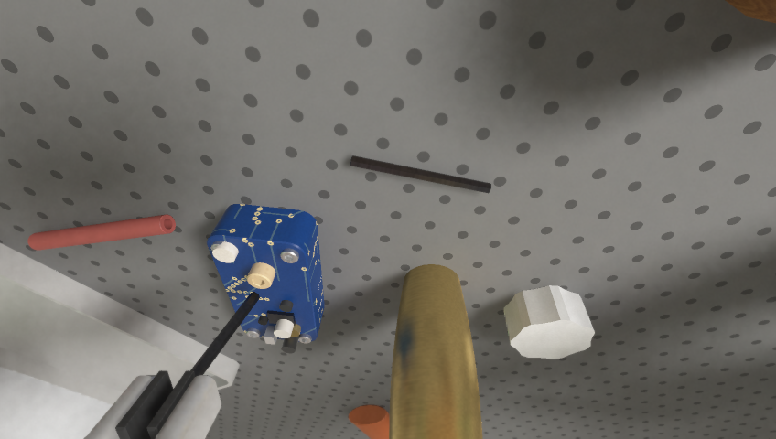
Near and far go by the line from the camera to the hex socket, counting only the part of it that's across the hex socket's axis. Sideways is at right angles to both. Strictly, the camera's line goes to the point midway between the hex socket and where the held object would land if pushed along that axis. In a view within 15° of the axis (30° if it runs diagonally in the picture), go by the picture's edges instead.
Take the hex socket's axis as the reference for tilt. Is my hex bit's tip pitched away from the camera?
Yes.
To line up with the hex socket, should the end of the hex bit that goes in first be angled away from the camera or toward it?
toward
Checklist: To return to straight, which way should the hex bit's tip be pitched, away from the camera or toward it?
The tip should be pitched 3.8° toward the camera.
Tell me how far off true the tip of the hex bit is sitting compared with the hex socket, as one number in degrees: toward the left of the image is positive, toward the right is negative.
-12.5°
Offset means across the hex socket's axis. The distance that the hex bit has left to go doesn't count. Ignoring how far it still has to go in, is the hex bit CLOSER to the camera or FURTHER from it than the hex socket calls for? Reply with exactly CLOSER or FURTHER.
FURTHER
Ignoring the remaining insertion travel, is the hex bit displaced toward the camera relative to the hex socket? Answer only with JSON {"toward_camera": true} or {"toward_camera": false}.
{"toward_camera": false}
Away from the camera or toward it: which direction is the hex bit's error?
Away from the camera.
